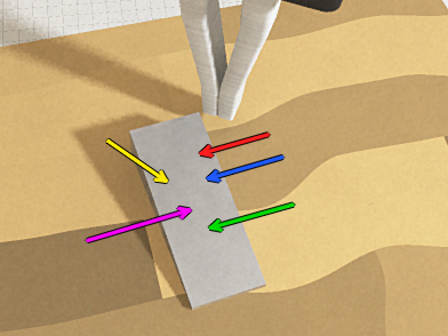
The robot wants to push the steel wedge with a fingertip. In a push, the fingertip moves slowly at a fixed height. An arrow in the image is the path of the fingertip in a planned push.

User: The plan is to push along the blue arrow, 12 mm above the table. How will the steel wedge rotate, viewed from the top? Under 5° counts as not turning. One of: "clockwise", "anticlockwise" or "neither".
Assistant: neither
